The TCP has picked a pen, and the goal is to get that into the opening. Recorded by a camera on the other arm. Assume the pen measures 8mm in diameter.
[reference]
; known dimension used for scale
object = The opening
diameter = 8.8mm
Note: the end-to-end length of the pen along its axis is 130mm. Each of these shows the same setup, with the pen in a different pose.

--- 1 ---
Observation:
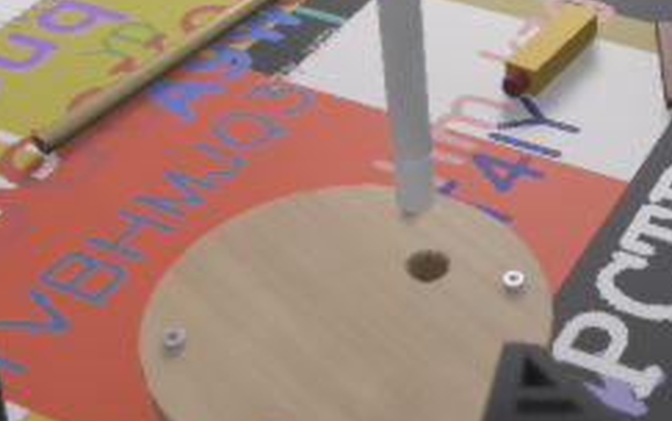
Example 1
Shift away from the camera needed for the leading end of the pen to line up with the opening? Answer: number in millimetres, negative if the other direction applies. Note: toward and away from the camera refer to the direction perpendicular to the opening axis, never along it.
1.4
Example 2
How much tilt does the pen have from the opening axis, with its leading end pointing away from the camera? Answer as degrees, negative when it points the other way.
-4
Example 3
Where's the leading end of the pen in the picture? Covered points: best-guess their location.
(415, 205)

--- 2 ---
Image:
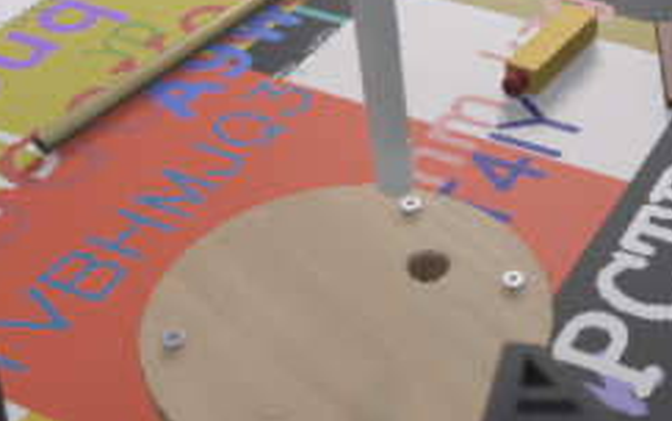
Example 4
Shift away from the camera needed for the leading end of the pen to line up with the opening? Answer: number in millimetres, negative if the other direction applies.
-2.9
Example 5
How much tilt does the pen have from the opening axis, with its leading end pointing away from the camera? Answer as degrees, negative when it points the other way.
0
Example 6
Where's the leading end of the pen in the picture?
(395, 188)
